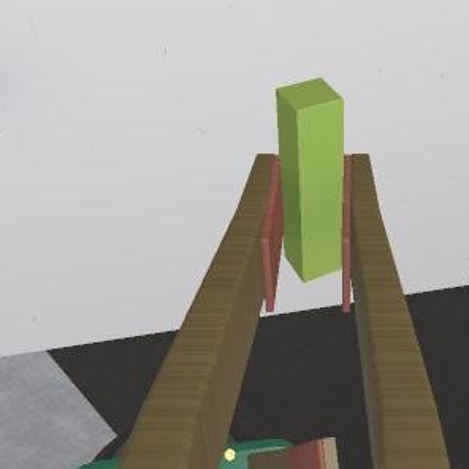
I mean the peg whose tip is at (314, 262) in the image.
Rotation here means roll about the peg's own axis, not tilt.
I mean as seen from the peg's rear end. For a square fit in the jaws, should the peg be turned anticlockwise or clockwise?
Clockwise
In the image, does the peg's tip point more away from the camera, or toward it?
Away
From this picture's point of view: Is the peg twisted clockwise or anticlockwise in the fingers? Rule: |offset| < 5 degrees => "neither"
Anticlockwise
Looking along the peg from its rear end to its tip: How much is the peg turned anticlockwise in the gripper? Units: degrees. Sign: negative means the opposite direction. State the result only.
29
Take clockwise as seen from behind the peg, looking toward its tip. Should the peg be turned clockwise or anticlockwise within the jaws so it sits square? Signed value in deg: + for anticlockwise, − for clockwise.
-29
